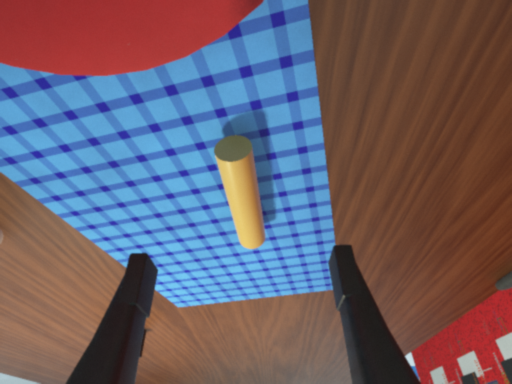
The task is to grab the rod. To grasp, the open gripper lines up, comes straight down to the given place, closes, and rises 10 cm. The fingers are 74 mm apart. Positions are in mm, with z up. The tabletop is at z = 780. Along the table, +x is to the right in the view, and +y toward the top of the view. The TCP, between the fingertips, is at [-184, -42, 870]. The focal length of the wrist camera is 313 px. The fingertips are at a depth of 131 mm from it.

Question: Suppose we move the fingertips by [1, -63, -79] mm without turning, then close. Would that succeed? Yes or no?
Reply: Yes

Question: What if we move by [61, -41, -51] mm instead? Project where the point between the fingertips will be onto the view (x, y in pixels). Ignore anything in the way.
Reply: [342, 211]

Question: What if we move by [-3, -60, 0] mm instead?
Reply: [239, 307]
